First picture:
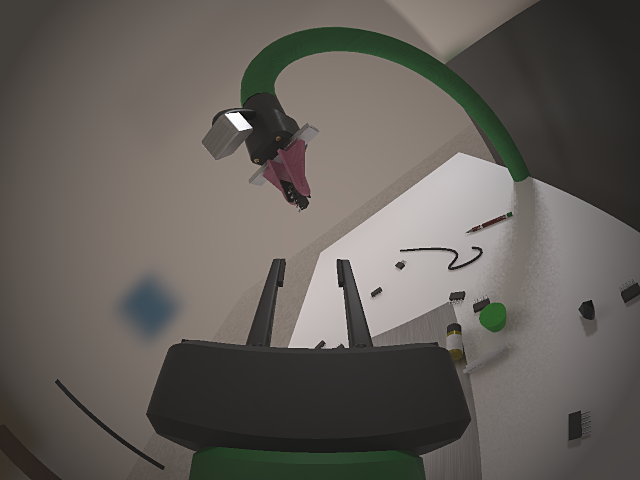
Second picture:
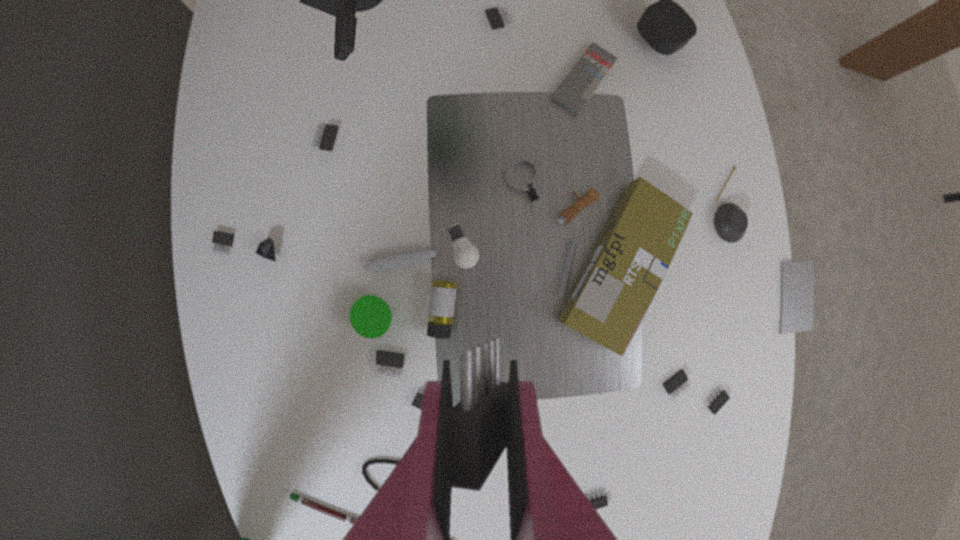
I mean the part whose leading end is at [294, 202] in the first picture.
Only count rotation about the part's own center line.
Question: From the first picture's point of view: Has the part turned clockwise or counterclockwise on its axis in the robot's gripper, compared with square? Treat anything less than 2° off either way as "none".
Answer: Clockwise
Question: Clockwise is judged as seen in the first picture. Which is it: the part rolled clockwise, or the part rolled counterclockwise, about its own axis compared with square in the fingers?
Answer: Clockwise
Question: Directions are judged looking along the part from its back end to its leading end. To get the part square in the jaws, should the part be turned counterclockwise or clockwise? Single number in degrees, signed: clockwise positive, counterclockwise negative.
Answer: 15
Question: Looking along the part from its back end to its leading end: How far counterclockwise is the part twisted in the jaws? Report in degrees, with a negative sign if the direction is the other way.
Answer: 15
